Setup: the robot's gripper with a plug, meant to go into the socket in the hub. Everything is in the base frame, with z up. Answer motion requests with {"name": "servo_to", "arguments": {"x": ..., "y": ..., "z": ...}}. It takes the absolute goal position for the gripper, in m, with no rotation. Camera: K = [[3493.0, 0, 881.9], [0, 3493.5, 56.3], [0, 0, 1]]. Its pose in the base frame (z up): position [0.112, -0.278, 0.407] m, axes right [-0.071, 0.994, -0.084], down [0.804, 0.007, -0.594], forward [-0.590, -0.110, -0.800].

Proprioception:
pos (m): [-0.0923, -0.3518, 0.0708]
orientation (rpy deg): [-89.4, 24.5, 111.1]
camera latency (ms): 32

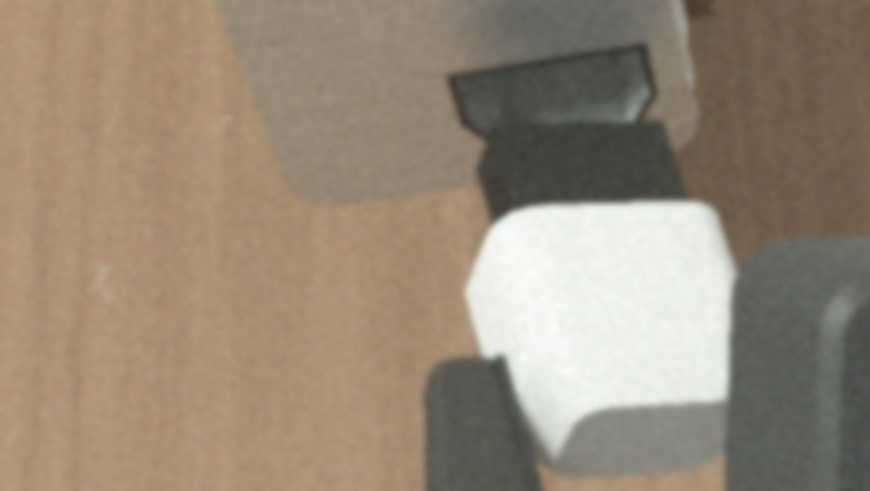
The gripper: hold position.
{"name": "servo_to", "arguments": {"x": -0.0923, "y": -0.3518, "z": 0.0708}}
